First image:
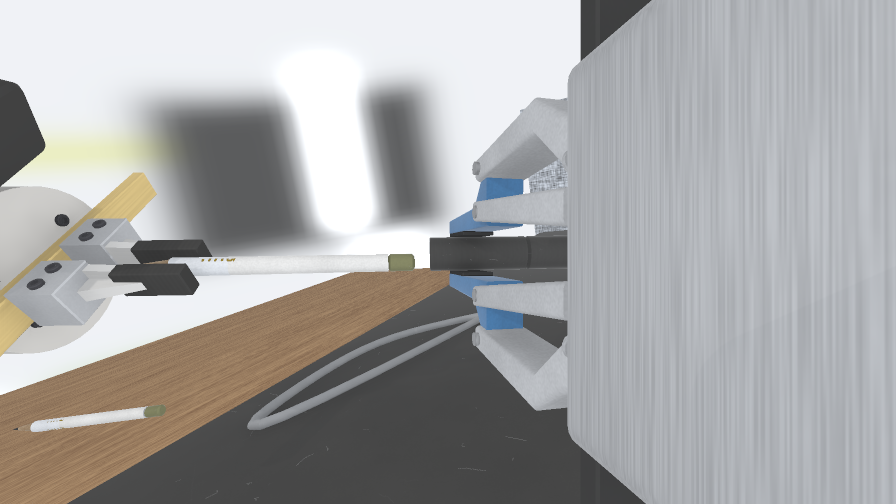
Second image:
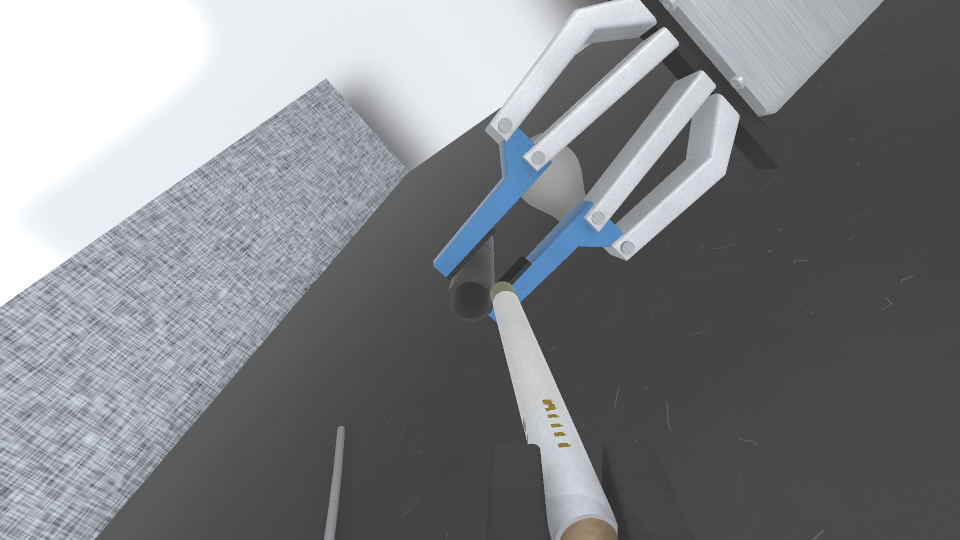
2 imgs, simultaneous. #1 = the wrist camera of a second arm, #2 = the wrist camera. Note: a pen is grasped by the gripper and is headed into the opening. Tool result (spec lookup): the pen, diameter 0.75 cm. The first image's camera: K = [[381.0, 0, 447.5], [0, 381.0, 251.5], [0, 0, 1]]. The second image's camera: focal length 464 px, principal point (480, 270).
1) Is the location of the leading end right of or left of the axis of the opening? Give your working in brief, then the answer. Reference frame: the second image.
Leading end at (502, 292), opening at (471, 300)
Gap along the axis ≈ 6.9 mm
Pushed straight in, it lands at (501, 284)
Its miss has a component of 30.0 px right
Scale that way ≈ 3.09 px/mm
Offset = 30.0 / 3.09 = 9.7 mm
Answer: right
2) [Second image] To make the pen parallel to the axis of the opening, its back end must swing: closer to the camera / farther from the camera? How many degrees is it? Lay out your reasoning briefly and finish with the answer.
If it were straight, the pen would be seen about 21° from end-on
It's seen about 17° from end-on
Its back end leans 21 - 17 = 4° closer to the camera, so its leading end points farther from the camera
Answer: farther, 4°
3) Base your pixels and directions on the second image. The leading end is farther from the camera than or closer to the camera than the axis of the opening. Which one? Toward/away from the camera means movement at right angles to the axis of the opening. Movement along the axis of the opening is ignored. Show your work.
The second image: leading end at (502, 292), opening at (471, 300)
The first image: leading end at (414, 262), opening at (429, 254)
Let g be the gap along the axis, d the offset away from the second image's camera, and s the offset to the right in the second image
s ≈ 9.7 mm
In the second image it looks -3.5 mm out along the axis: 0.37 g + 0.92 d - 0.08 s = -3.5
In the first image it looks 6.8 mm out along the axis: 1.0 g + 0.01 d - 0.01 s = 6.8
Solving: g = 7.0 mm, d = -5.8 mm
Answer: closer
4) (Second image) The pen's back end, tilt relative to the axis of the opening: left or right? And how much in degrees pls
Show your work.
Leading end at (502, 292)
50 mm back along its center line: (526, 362)
If it were straight, that would be at (507, 379)
The difference has a component of 17.5 px right
At about 4.92 px/mm, that's 17.5 / 4.92 = 3.6 mm
Its back end leans asin(3.6 / 50) = 4° that way, so its leading end points left
Answer: right, 4°
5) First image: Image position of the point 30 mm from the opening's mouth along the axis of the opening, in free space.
(364, 255)
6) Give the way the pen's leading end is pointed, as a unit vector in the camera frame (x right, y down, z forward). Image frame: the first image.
[0.99, -0.02, 0.16]
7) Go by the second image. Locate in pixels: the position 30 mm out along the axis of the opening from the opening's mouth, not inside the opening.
(466, 342)
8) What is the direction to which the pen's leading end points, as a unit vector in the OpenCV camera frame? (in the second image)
[-0.05, -0.24, 0.97]
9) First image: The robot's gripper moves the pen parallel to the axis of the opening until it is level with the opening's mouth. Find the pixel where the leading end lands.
(430, 261)
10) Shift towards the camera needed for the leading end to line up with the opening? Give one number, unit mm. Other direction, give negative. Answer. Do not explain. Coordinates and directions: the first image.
-10.7
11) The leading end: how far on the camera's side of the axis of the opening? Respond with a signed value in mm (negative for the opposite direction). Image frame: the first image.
10.7
